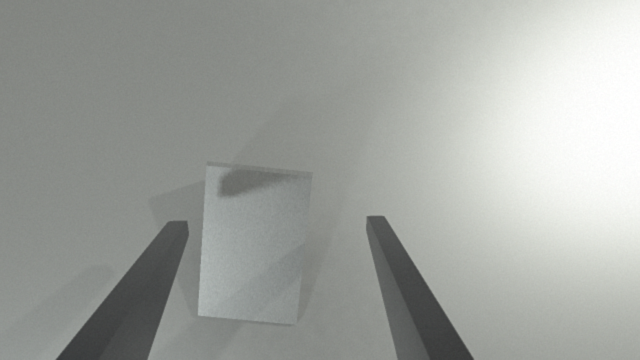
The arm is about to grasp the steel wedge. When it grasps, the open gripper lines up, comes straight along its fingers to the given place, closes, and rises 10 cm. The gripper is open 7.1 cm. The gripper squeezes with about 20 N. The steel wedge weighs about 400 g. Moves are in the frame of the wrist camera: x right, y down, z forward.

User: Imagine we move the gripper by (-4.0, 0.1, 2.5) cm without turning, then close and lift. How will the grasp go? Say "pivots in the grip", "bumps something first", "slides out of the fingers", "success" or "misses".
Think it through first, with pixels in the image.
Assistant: Open fingertips: (117, 222) and (273, 219)
Their height above the table: 1.2 cm
Way in: a finger hits the steel wedge at (285, 236).
Answer: bumps something first

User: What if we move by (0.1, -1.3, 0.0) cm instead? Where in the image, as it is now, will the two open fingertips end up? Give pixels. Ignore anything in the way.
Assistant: (190, 194) and (368, 190)
